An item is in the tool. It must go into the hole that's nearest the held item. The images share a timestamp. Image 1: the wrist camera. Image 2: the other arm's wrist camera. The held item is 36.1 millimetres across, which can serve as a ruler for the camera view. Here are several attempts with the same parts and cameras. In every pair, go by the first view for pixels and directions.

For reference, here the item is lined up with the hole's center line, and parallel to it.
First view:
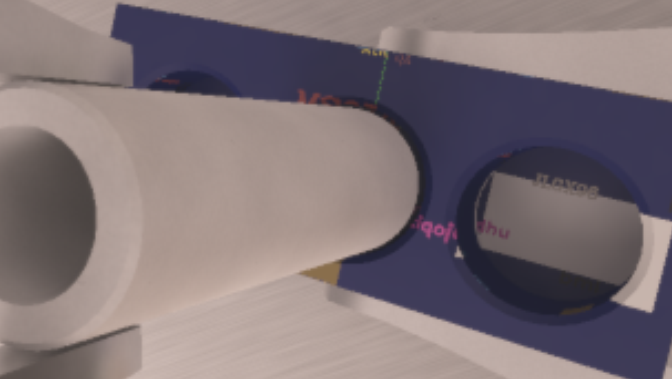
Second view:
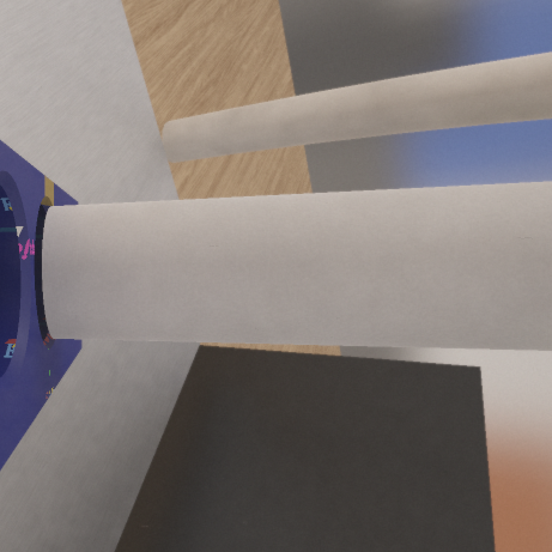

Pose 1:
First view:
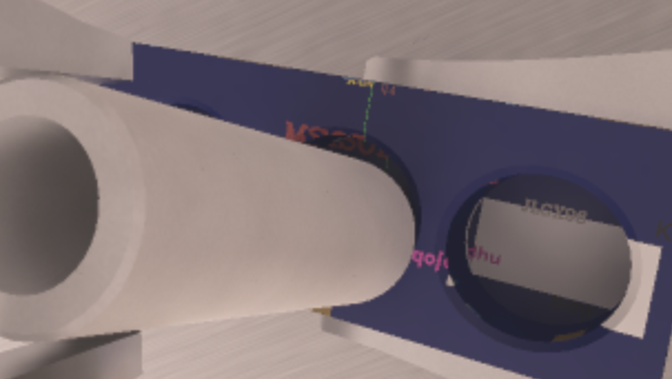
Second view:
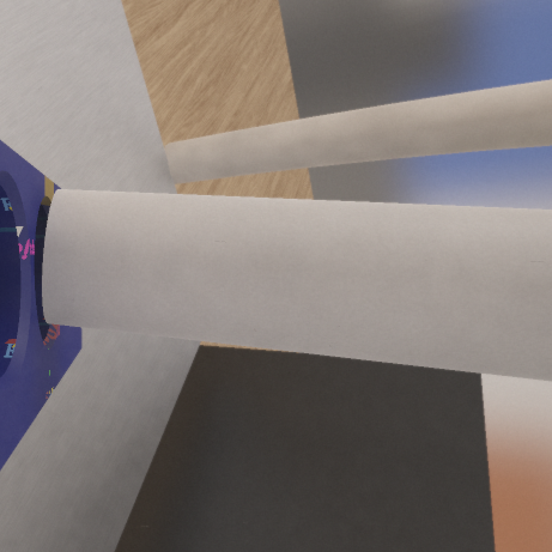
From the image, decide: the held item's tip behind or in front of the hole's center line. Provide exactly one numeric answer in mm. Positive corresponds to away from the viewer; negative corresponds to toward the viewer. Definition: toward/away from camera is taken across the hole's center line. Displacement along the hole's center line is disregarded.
-0.5

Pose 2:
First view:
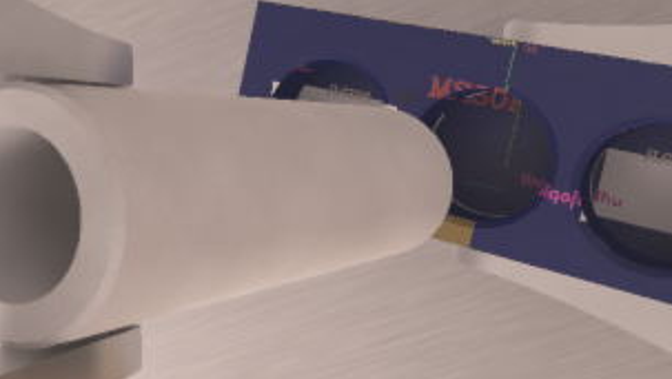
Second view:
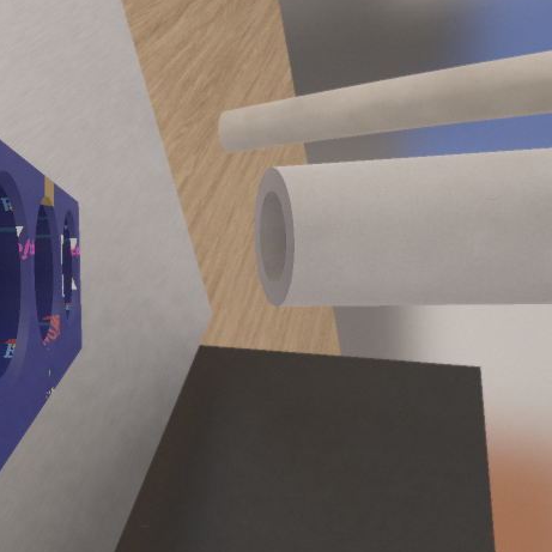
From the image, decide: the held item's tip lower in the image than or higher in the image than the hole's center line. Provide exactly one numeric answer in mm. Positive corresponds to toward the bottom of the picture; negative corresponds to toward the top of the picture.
5.7

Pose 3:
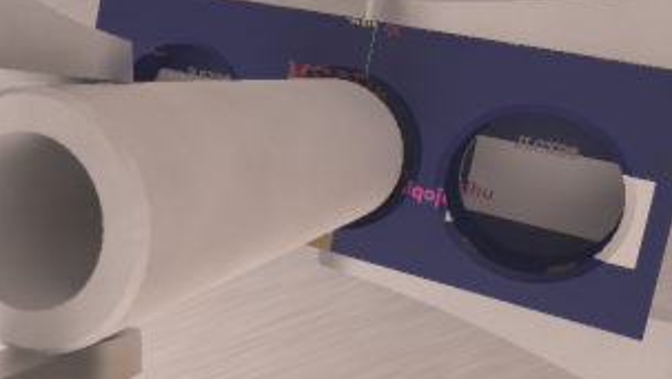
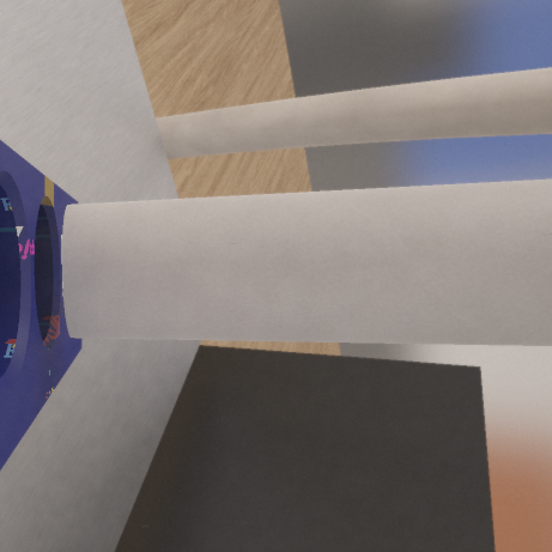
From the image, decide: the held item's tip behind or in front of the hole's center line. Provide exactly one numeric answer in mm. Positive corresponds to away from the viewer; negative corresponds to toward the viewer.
0.4

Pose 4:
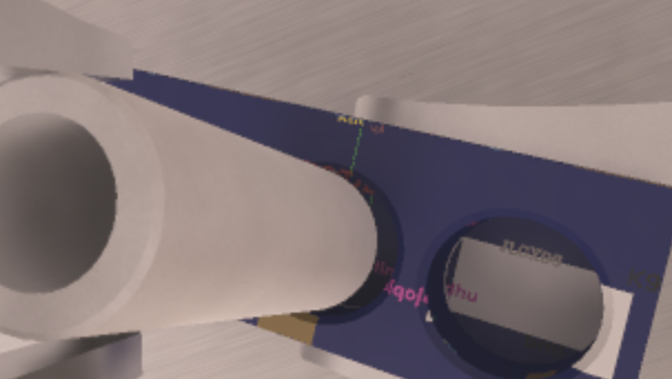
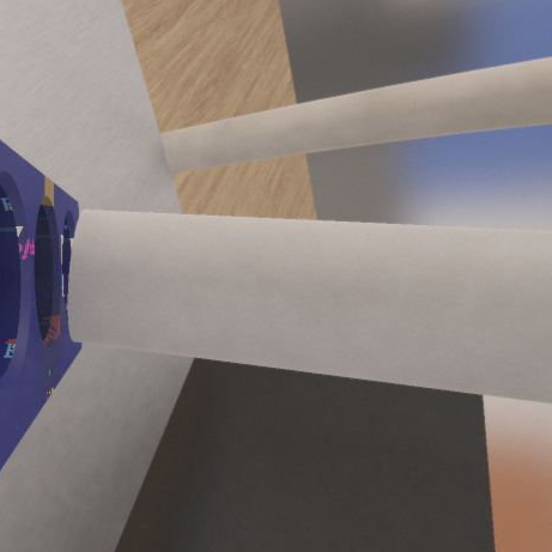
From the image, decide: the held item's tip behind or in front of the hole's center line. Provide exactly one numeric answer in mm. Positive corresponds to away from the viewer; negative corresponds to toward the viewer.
1.5
